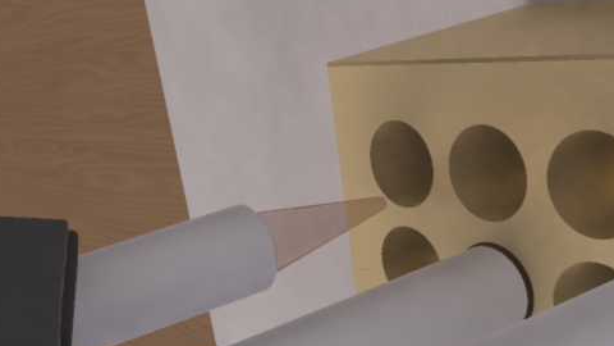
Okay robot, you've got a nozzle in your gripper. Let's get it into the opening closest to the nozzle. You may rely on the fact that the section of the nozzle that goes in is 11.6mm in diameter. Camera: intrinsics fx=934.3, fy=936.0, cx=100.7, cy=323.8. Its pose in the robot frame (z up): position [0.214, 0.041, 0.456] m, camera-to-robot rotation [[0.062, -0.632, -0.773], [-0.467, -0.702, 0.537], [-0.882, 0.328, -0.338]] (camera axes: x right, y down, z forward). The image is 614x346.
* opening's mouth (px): (400, 164)
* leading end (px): (382, 202)
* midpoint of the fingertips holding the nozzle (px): (31, 298)
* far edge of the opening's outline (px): (373, 174)
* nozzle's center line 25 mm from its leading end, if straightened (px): (268, 244)
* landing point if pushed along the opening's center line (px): (406, 193)
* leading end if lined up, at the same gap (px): (375, 173)
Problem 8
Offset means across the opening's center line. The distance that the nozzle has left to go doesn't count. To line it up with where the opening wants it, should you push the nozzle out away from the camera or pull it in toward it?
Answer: Pull in
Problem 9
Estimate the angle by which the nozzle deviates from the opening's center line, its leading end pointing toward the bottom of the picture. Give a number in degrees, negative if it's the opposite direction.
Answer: 0.9
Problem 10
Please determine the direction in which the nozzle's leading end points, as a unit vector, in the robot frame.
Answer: [0.00, -0.02, -1.00]
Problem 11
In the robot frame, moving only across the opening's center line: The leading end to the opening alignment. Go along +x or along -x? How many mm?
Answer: +x, 3.9 mm
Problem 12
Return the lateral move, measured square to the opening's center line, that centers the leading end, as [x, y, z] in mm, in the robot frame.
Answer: [3.9, 3.7, 0.0]
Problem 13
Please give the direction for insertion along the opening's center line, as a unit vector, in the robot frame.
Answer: [0.00, 0.00, -1.00]
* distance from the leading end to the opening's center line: 5.4 mm
